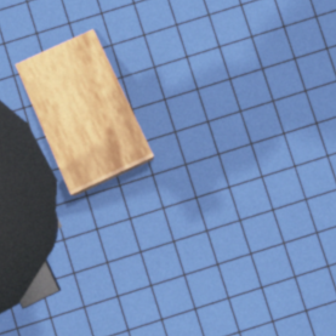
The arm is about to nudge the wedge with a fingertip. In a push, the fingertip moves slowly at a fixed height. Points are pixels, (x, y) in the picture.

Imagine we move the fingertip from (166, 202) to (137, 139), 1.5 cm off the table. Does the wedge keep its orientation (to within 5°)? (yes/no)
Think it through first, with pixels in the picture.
In the picture, it goes mostly up.
The center of mass is at (91, 128).
The push's line passes right of the center of mass.
Pushing up, right of the center of mass, turns it counterclockwise.
Answer: no
